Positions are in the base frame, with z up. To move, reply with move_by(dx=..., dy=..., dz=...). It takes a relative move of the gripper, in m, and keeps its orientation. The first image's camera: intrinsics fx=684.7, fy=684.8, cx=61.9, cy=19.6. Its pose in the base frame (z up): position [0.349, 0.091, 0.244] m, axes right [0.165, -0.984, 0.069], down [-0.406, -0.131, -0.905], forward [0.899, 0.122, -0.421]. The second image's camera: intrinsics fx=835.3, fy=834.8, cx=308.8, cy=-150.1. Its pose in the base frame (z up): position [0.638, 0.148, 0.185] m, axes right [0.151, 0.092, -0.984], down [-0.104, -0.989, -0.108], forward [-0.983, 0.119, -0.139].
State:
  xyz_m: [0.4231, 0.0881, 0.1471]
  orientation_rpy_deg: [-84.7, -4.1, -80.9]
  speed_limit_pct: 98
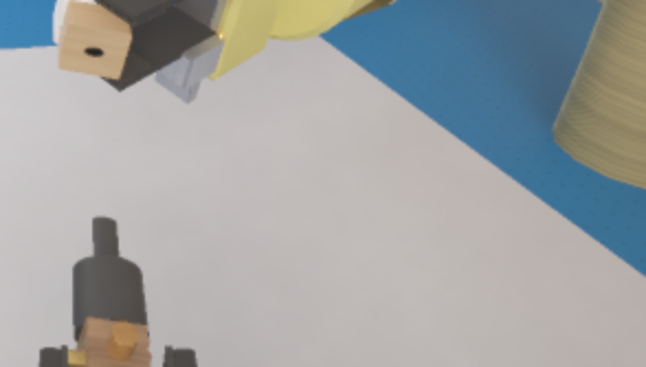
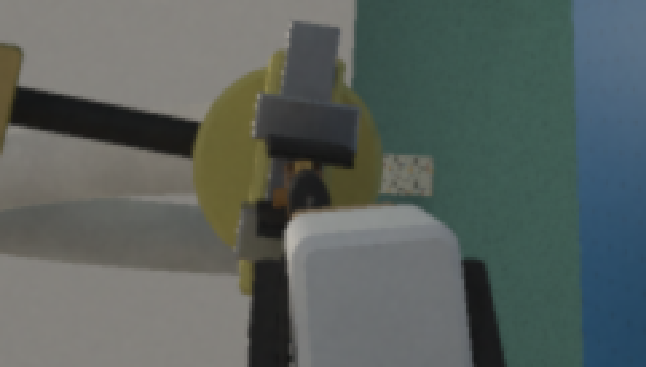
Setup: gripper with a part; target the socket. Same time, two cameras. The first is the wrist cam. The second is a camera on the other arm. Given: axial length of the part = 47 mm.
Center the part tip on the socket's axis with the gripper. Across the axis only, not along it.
move_by(dx=0.0000, dy=0.0000, dz=0.0000)

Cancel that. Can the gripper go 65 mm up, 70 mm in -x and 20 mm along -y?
move_by(dx=-0.0700, dy=-0.0200, dz=0.0650)
